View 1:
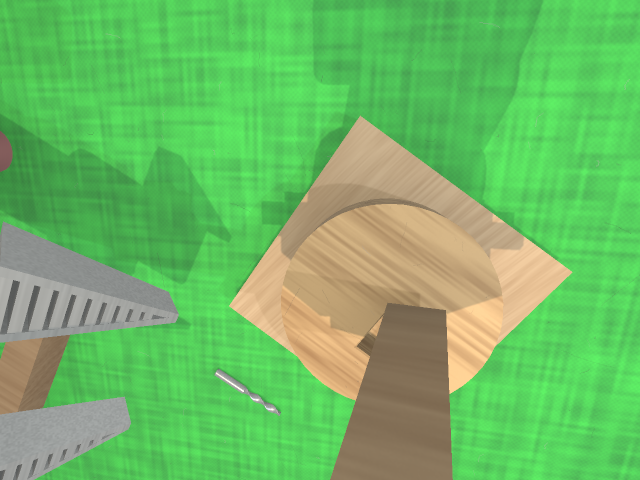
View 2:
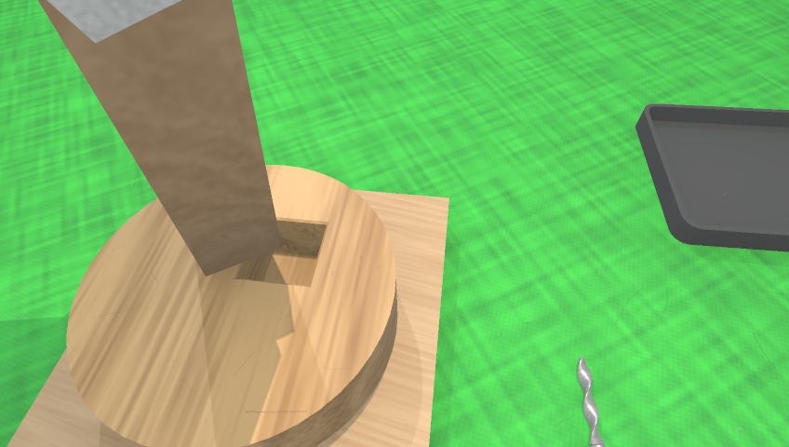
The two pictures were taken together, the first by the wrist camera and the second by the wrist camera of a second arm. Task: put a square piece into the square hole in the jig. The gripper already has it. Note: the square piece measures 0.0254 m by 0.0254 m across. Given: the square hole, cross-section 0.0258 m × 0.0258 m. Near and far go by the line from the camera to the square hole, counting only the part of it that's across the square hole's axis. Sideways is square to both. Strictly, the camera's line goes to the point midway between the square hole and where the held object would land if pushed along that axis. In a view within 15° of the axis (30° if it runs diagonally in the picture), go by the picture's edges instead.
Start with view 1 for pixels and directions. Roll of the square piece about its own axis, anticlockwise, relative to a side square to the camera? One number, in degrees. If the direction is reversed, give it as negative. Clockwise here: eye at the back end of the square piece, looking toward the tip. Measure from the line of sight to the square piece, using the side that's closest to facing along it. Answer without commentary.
3.6

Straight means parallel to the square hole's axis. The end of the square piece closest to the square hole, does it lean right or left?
It leans right.

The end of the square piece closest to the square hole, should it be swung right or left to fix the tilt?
It should be swung left.

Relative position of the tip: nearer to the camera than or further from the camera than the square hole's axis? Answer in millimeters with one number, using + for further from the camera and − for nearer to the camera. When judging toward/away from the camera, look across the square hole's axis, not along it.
-11

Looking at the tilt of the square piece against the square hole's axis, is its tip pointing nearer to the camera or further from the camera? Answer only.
nearer

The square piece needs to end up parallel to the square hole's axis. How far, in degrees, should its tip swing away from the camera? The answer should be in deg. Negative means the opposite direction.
1.9
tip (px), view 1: (414, 331)
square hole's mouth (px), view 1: (392, 344)
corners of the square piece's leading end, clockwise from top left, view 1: (387, 302), (446, 310), (441, 359), (386, 349)
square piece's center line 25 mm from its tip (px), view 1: (410, 364)
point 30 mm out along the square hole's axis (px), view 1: (396, 382)
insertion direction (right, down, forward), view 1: [0.16, -0.21, 0.96]
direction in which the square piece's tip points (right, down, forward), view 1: [0.33, -0.27, 0.90]
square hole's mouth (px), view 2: (282, 249)
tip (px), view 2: (232, 230)
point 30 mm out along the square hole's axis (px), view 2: (259, 192)
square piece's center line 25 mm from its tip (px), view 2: (216, 189)
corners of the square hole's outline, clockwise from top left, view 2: (258, 217), (326, 223), (308, 284), (234, 276)
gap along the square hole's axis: 9 mm
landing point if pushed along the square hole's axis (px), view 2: (240, 245)
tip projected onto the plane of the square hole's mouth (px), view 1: (412, 322)

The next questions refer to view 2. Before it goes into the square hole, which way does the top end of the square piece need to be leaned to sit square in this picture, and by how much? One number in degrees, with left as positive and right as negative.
3.9°

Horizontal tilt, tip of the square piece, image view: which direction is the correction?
Right

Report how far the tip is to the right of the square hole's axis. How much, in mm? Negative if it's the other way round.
-12

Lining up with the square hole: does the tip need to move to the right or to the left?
right

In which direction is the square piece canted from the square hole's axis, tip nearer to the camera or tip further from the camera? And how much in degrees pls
10.7° further
